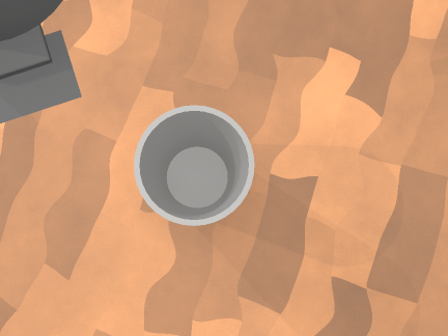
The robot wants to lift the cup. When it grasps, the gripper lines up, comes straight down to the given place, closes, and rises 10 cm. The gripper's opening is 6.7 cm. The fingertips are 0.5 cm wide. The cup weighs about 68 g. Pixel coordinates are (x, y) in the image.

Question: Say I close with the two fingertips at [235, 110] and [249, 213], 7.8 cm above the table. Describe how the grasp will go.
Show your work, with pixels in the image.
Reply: Way in: clear.
The fingers overlap it by 2.4 cm from their tips.
They meet a corner or a slope.
That's too steep for friction to hold.
Answer: It slips out as the fingers close.
